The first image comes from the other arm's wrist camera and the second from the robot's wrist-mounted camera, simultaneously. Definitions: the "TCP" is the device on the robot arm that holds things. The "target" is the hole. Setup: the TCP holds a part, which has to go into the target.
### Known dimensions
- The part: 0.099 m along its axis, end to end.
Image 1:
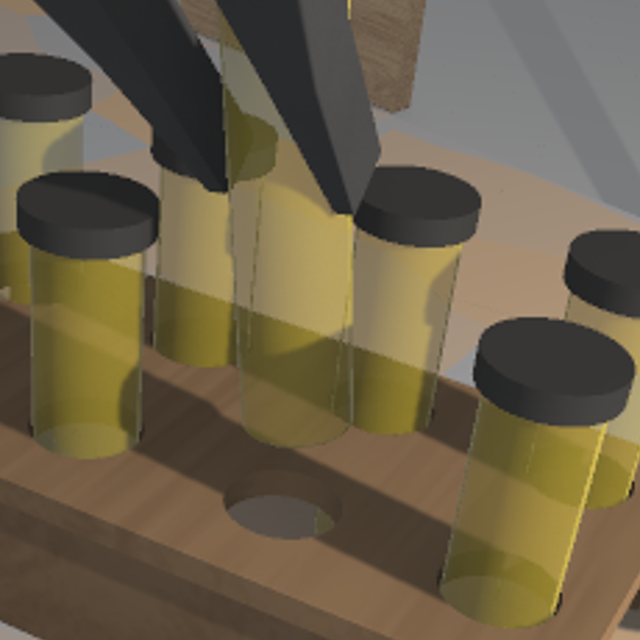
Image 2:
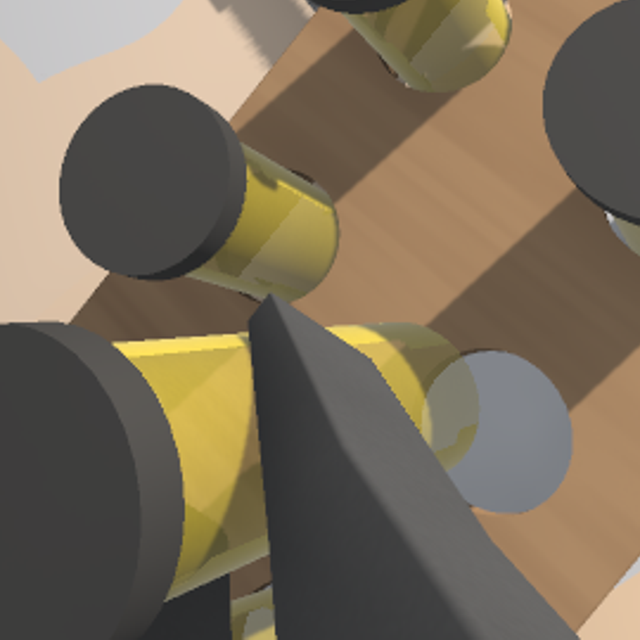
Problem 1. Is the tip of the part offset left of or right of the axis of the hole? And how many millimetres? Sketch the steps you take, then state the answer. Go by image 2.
Tip at (406, 399), hole at (489, 430)
Gap along the axis ≈ 14.0 mm
Pushed straight in, it lands at (427, 401)
Its miss has a component of 59.3 px left
Scale that way ≈ 5.92 px/mm
Offset = 59.3 / 5.92 = 10.0 mm
=> Left, 10.0 mm

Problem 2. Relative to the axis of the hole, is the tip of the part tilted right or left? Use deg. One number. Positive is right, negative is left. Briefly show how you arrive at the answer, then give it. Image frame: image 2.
Tip at (406, 399)
50 mm back along its center line: (263, 435)
If it were straight, that would be at (299, 388)
The difference has a component of 38.3 px left
At about 7.67 px/mm, that's 38.3 / 7.67 = 5.0 mm
Its tail end leans asin(5.0 / 50) = 6° that way, so its tip points right
=> 6

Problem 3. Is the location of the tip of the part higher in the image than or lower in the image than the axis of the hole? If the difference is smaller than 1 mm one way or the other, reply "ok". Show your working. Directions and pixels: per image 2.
Tip at (406, 399), hole at (489, 430)
Gap along the axis ≈ 14.0 mm
Pushed straight in, it lands at (427, 401)
Its miss has a component of 29.4 px up in the image
Scale that way ≈ 6.26 px/mm
Offset = 29.4 / 6.26 = 4.7 mm
=> Higher

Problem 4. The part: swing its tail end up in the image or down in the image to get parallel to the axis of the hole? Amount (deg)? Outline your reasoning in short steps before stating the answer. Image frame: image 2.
Tip at (406, 399)
50 mm back along its center line: (263, 435)
If it were straight, that would be at (299, 388)
The difference has a component of 46.6 px down in the image
At about 8.67 px/mm, that's 46.6 / 8.67 = 5.4 mm
Its tail end leans asin(5.4 / 50) = 6° that way, so its tip points up in the image
=> Up, 6°
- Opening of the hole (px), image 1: (283, 503)
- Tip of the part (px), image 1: (297, 423)
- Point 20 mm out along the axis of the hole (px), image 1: (292, 425)
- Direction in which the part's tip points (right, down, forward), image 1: [0.02, 0.81, 0.58]
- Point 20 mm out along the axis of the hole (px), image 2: (463, 429)
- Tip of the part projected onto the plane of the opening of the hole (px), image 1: (291, 476)

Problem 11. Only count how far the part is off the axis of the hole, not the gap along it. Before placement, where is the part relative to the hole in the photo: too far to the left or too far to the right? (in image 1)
It's too far to the right.
